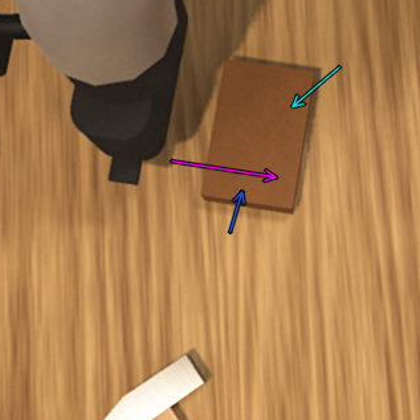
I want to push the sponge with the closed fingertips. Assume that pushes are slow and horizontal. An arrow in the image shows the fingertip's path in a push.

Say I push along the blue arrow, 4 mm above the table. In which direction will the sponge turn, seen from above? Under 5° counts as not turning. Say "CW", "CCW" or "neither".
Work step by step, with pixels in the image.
The push goes from [230, 232] to [241, 192].
In the image, it goes mostly up.
The center of mass is at [259, 137].
The push's line passes through the center of mass.
Pushing up, through the center of mass, slides it with almost no turn.
Answer: neither
